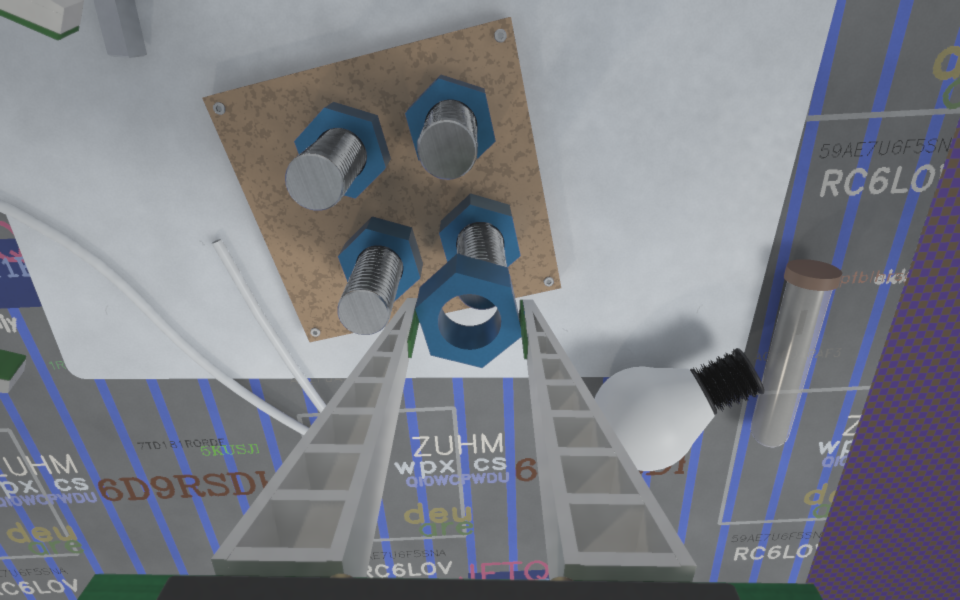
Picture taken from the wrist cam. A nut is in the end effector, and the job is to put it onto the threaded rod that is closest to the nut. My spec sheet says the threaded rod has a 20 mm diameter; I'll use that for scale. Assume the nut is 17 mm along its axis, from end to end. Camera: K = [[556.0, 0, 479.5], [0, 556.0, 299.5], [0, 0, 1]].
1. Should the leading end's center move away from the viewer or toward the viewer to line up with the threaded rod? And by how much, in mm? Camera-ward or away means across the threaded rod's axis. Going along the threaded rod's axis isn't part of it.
Toward, 2.3 mm
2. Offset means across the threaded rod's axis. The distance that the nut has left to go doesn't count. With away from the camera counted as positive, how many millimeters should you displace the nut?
-2.3 mm
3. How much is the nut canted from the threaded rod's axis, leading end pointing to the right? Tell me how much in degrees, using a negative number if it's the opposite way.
0
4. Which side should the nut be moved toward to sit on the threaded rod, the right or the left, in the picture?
right
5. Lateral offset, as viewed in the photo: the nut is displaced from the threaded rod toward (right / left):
Left
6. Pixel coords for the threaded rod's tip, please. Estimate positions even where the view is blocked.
(482, 287)
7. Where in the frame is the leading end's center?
(469, 299)
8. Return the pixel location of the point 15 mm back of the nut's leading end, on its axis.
(469, 319)
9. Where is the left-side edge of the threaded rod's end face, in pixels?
(457, 288)
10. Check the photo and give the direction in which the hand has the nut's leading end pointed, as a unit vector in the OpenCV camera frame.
[-0.01, -0.44, 0.90]
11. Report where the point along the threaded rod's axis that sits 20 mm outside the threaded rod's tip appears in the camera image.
(483, 313)
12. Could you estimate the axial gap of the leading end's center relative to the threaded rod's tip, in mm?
5.1 mm
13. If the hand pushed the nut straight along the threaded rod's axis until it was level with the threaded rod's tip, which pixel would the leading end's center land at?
(469, 293)
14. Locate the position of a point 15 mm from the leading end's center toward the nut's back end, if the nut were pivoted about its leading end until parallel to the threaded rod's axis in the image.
(469, 320)
